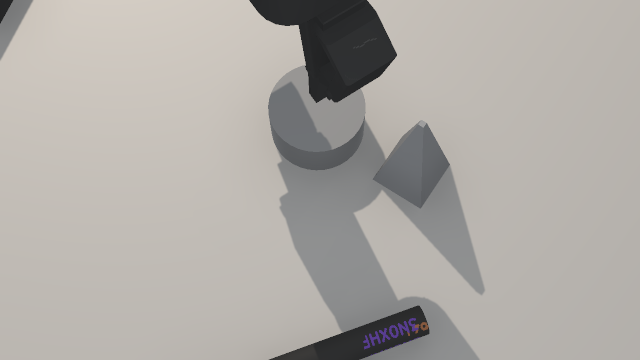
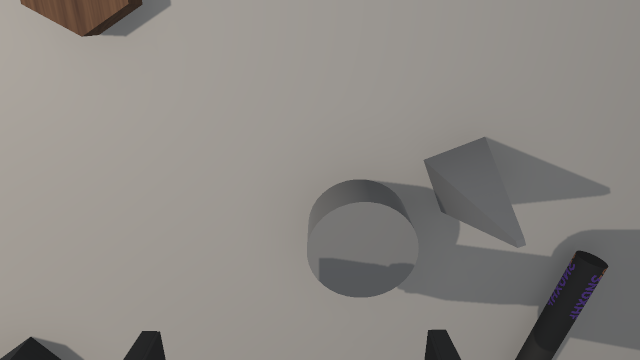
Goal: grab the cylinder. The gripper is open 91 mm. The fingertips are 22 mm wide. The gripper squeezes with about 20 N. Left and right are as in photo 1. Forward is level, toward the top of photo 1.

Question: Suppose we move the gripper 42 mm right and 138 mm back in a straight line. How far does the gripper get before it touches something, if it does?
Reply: All the way
